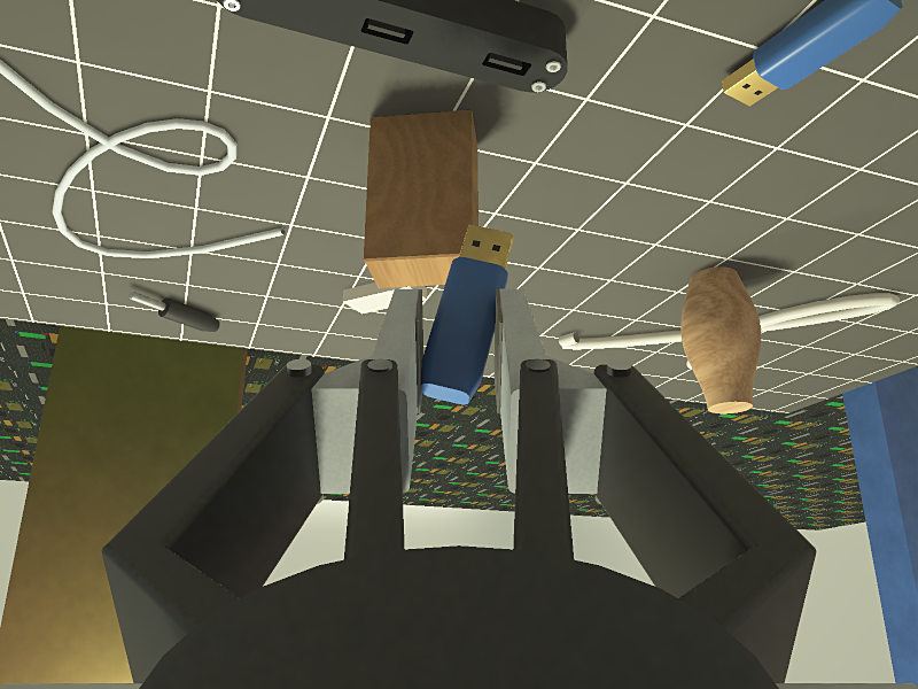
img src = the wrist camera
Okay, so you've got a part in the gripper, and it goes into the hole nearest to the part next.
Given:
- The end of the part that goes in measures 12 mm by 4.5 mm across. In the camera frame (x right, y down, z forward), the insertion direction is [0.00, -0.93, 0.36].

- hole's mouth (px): (506, 64)
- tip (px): (490, 233)
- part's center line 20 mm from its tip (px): (472, 296)
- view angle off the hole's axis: 49.4 degrees
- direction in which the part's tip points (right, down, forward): [0.24, -0.86, 0.45]
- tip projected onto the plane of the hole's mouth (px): (488, 89)
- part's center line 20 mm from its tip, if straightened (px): (492, 303)

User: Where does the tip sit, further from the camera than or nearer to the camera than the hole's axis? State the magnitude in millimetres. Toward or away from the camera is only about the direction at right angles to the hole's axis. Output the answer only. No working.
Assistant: 9.9 mm further

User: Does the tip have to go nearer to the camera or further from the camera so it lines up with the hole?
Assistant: nearer

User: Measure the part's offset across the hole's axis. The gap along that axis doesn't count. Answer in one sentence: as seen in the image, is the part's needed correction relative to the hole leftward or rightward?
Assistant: Its needed correction is rightward.

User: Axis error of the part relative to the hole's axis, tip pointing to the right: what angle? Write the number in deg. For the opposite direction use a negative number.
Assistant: 13.7

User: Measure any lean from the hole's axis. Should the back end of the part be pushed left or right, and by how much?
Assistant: Right, 13.7°

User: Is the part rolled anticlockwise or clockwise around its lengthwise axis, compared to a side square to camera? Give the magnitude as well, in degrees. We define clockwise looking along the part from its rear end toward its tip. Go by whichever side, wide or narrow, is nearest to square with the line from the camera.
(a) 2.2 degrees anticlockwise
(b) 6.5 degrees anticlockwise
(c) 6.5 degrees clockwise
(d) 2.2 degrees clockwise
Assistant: b

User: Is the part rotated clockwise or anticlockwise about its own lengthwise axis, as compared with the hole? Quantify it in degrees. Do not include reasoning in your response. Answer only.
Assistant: 21.3 degrees anticlockwise

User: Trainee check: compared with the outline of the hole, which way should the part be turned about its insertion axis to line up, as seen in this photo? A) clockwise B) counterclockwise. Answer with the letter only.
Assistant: A

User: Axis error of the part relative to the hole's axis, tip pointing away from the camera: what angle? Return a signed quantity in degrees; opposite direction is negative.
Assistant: 7.6

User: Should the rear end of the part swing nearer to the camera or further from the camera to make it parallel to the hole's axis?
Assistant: further
